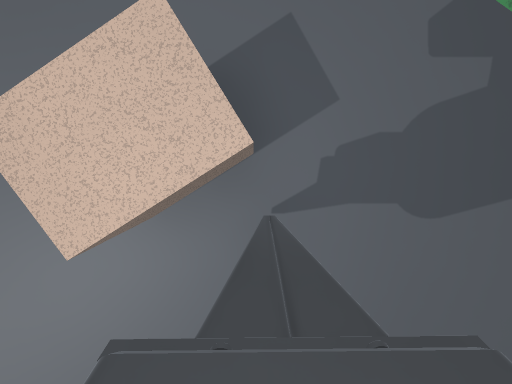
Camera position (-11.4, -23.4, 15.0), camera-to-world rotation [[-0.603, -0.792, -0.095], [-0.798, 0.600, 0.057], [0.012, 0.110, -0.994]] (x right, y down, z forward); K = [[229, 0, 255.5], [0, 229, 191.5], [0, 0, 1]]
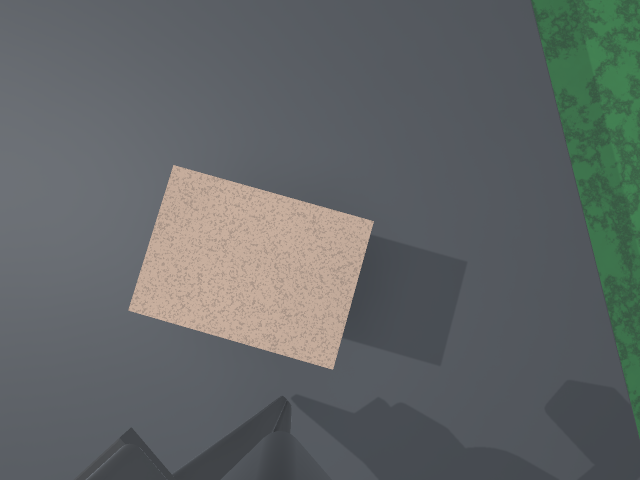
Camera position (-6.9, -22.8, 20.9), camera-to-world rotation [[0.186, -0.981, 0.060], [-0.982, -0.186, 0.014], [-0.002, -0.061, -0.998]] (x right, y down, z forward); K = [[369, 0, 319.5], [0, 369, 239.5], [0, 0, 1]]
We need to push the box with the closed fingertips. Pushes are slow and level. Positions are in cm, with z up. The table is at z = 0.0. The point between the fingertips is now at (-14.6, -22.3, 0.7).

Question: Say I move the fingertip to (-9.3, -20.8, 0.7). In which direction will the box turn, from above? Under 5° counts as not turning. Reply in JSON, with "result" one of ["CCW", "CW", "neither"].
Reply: {"result": "neither"}

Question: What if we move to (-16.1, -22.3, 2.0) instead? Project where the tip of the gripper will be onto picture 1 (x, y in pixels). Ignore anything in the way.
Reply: (286, 243)

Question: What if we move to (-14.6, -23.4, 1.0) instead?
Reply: (284, 207)

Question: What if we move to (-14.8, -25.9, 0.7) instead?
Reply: (317, 186)
